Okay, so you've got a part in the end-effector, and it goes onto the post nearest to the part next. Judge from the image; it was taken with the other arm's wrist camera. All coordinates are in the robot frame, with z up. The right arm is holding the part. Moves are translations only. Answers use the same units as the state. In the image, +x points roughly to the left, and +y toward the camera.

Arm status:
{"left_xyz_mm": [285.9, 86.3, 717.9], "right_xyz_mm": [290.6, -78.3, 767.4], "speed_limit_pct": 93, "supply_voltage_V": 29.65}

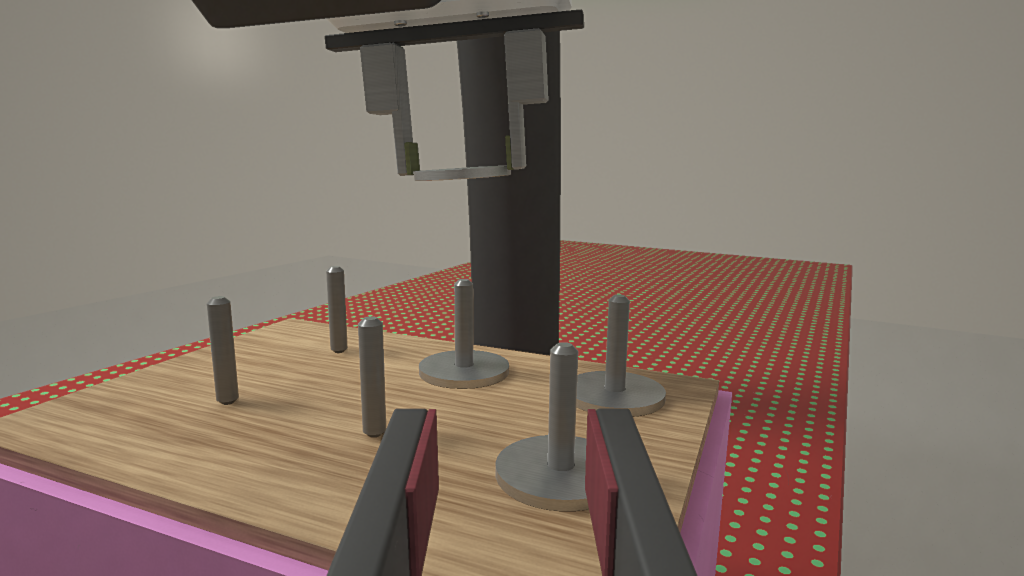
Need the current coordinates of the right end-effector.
[290.6, -78.3, 767.4]
